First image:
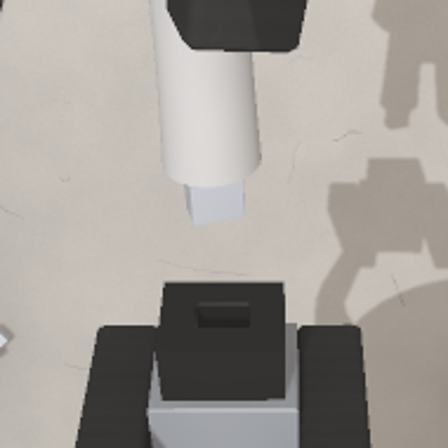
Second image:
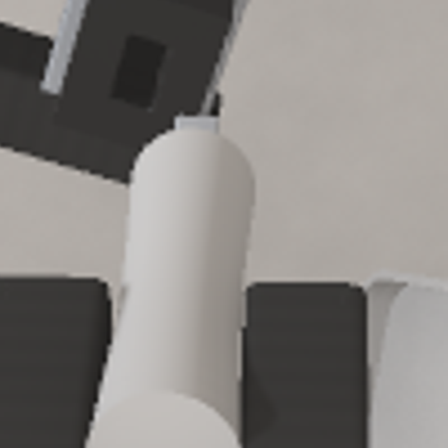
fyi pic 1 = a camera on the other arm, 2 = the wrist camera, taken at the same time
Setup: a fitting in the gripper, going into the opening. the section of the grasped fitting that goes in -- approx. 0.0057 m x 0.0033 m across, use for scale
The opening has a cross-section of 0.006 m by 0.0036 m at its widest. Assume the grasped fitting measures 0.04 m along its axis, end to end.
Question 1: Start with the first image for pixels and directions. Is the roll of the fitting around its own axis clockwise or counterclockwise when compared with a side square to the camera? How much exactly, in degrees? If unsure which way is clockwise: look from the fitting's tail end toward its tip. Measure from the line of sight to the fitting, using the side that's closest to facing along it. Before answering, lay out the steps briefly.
Across its tip, its midline runs from (190, 217) to (242, 207)
Square to the camera, that would run from (189, 214) to (243, 210)
So it's rolled about 12° counterclockwise
Final answer: 12° counterclockwise
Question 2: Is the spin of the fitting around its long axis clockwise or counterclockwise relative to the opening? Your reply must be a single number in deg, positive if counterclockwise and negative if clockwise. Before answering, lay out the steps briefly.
Across its tip, its midline runs from (190, 217) to (242, 207)
Matched to the opening, that would run from (189, 212) to (243, 212)
So it's rolled about 18° counterclockwise
Final answer: 18
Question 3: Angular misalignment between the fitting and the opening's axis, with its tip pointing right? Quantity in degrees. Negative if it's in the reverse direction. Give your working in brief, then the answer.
Tip at (216, 212)
10 mm back along its center line: (209, 131)
If it were straight, that would be at (210, 131)
The difference has a component of 1.0 px left
At about 10.1 px/mm, that's 1.0 / 10.1 = 0.1 mm
Its tail end leans asin(0.1 / 10) = 1° that way, so its tip points right
Final answer: 1
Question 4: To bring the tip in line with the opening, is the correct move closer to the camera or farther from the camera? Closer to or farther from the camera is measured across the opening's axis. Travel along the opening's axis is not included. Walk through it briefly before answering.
The first image: tip at (216, 212), opening at (222, 315)
The second image: tip at (197, 147), opening at (140, 73)
Let g be the gap along the axis, d the offset away from the first image's camera, and s the offset to the right in the first image
s ≈ 0.1 mm
In the first image it looks 11.0 mm out along the axis: 0.73 g + 0.69 d = 11.0
In the second image it looks 5.4 mm across the axis (right is positive): 1.0 d - 0.04 s = 5.4
Solving: g = 10.0 mm, d = 5.4 mm
Final answer: closer
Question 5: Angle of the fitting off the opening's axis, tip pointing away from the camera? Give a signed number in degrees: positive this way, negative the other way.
0
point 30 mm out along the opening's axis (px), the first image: (205, 68)
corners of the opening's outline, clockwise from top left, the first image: (195, 304), (249, 304), (249, 326), (193, 327)
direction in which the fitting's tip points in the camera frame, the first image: [0.01, 0.70, 0.71]
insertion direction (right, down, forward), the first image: [0.00, 0.70, 0.71]
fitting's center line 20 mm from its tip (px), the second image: (183, 283)
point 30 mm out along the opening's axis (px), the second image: (105, 267)
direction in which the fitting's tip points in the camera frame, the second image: [-0.01, -0.56, 0.83]
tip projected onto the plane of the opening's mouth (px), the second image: (204, 89)
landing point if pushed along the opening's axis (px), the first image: (220, 283)
